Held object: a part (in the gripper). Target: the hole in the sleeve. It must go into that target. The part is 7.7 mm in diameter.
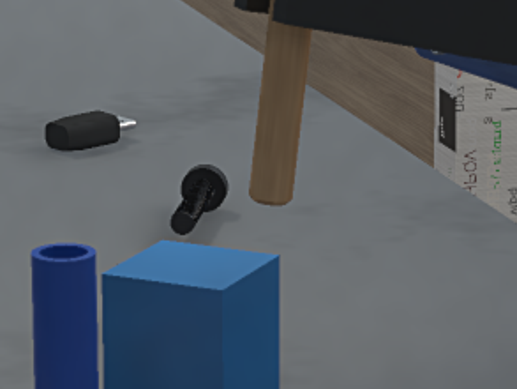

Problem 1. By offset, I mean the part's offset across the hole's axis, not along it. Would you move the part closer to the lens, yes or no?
Yes
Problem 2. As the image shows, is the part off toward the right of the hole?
Yes
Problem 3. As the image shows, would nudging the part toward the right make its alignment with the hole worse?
Yes
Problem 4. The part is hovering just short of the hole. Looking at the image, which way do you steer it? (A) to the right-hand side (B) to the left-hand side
B
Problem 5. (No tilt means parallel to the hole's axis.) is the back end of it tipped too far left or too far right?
right
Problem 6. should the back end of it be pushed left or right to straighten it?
left
